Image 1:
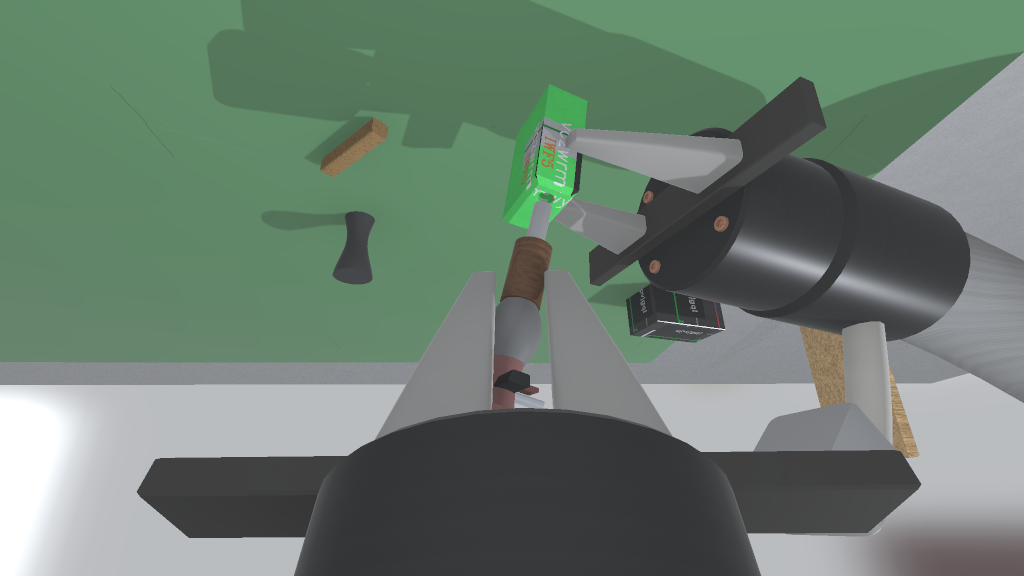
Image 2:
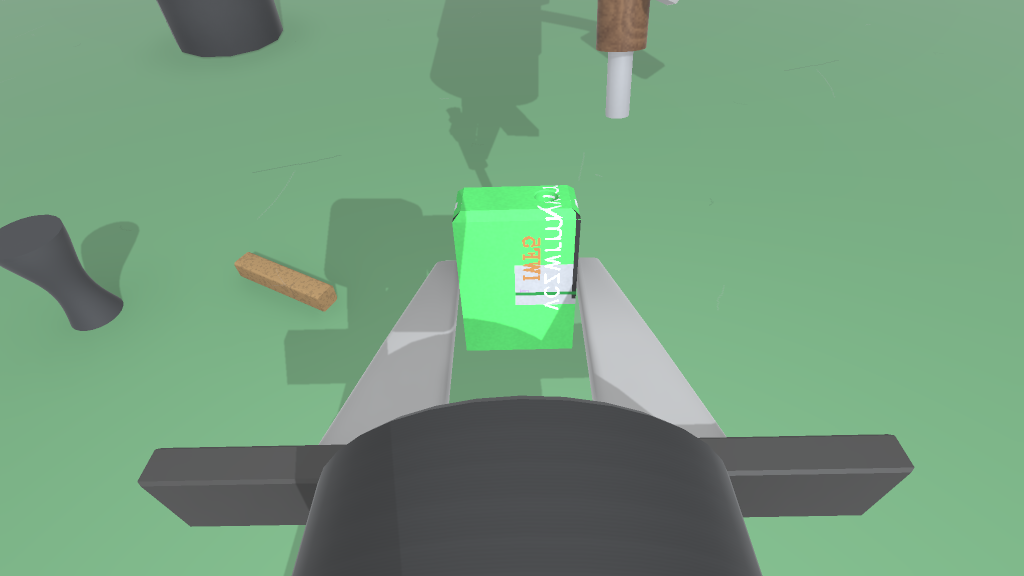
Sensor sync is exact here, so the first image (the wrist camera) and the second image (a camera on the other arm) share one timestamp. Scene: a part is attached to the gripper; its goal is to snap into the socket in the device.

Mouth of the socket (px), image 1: (545, 198)
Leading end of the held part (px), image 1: (543, 206)
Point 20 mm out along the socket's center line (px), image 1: (538, 255)
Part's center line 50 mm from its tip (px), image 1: (499, 393)
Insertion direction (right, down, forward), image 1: [0.13, -0.88, 0.45]
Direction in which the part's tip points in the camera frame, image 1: [0.21, -0.87, 0.44]
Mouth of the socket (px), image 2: (546, 195)
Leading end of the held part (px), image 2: (617, 115)
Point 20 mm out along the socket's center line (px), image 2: (548, 100)
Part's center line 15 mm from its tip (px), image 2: (621, 34)
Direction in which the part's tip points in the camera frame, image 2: [0.06, 0.83, 0.55]
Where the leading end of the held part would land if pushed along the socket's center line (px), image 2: (610, 180)
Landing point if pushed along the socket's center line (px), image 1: (548, 162)

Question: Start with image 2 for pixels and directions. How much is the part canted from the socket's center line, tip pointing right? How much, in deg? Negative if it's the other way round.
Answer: 2.5

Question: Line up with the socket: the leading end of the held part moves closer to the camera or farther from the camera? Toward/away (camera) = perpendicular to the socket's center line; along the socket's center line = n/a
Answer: Closer

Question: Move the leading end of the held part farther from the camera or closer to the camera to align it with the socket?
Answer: Closer

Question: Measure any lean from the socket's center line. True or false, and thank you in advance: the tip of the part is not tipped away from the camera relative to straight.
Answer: True

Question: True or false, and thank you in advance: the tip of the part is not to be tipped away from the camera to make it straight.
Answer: False

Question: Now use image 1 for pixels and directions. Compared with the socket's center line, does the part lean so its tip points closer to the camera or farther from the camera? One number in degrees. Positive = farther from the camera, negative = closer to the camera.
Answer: -0.2
